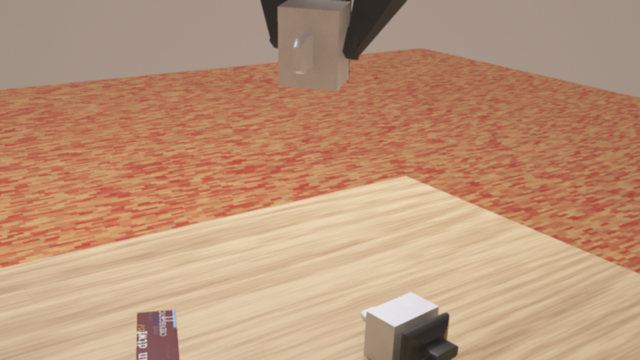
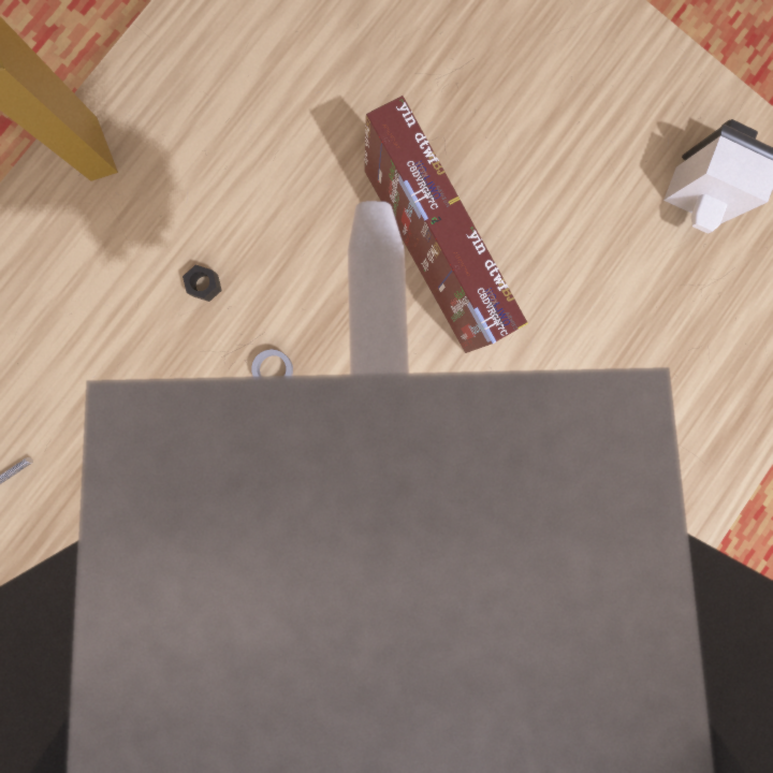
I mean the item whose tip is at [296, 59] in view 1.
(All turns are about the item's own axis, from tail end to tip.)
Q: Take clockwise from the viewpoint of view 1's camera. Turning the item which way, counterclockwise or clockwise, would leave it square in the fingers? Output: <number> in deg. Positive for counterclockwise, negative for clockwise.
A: -3.1
